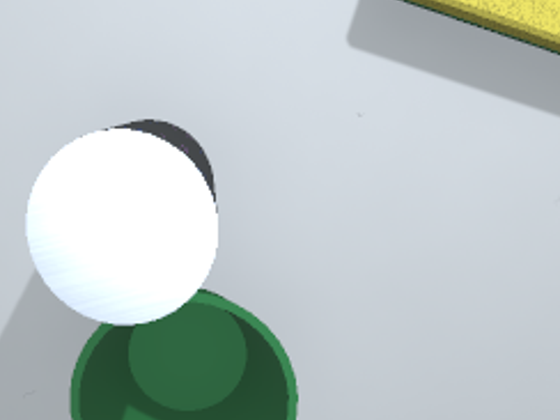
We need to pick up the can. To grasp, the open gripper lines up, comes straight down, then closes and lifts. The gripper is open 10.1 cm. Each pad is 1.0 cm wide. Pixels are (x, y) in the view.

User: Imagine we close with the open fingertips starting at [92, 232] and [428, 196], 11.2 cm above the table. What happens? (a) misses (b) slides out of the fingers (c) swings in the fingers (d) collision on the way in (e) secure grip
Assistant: d
